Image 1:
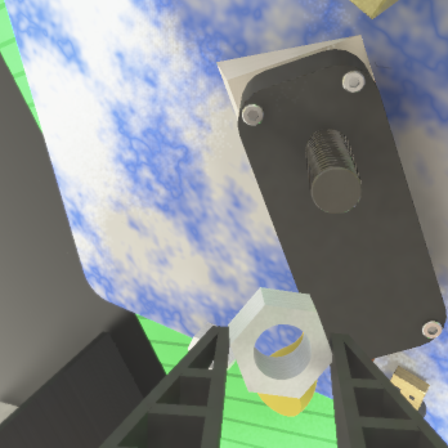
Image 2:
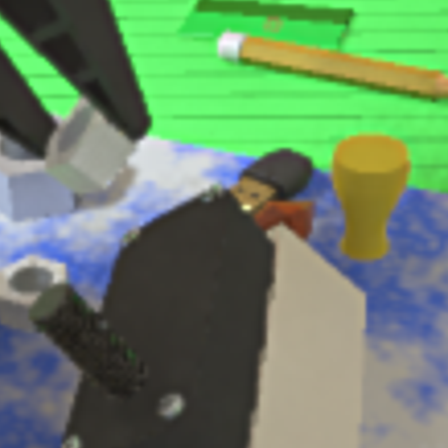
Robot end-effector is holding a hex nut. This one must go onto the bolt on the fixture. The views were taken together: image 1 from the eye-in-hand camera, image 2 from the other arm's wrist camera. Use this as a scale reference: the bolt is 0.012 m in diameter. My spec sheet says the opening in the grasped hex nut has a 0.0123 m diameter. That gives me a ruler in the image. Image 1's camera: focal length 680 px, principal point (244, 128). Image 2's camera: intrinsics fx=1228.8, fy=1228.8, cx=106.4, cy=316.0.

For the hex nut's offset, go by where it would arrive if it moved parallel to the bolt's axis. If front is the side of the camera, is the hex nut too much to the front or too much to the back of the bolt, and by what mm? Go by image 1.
Too much to the back, 27.3 mm.
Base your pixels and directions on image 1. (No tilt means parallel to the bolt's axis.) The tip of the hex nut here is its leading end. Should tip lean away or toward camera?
toward
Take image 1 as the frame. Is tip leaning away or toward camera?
away
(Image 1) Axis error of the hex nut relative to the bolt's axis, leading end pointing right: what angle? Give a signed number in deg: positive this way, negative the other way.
-8
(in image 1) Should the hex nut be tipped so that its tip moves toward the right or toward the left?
Its tip should move toward the right.
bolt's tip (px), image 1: (336, 191)
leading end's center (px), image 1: (276, 331)
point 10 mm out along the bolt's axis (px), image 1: (340, 210)
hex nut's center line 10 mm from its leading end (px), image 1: (282, 351)
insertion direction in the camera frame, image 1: [0.04, -0.31, 0.95]
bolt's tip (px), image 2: (48, 300)
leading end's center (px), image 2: (111, 155)
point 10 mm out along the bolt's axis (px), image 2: (17, 268)
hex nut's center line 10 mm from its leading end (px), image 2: (75, 129)
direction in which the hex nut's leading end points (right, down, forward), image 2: [0.76, 0.50, 0.43]
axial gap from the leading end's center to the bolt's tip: 12.0 mm
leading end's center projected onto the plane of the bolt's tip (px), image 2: (145, 194)
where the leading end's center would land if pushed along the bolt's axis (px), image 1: (276, 301)
